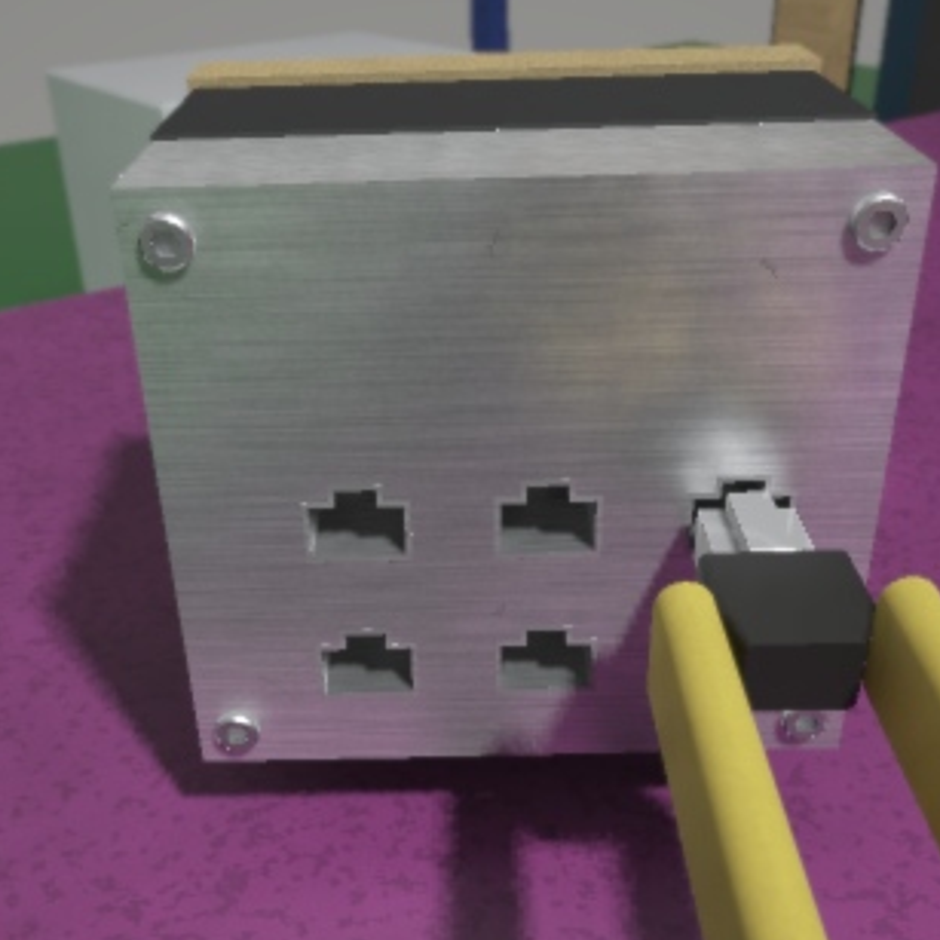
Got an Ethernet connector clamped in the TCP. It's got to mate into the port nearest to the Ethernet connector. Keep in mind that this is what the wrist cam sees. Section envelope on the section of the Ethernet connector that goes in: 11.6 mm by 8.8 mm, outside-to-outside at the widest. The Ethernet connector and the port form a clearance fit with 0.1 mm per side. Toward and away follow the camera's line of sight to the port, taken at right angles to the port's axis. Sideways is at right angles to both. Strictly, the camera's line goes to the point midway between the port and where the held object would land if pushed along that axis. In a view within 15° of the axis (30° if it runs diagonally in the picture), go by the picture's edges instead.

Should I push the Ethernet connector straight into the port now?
Yes. It's lined up and straight, so slide it straight in.
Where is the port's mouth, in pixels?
(739, 522)
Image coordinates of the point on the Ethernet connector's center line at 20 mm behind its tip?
(777, 615)
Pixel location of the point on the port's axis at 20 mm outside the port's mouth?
(772, 603)
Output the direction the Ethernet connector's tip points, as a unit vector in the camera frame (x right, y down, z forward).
[0.00, -0.56, 0.83]
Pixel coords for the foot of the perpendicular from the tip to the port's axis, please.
(743, 531)
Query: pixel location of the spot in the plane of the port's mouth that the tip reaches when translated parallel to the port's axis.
(739, 523)
